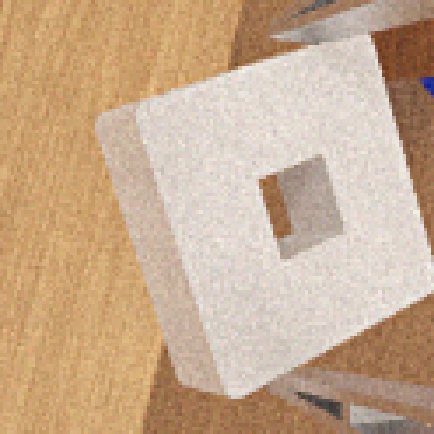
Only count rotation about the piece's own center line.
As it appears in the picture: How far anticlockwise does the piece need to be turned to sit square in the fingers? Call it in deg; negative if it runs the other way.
-21

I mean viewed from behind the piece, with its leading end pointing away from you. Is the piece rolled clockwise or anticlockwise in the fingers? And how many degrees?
anticlockwise, 21 deg
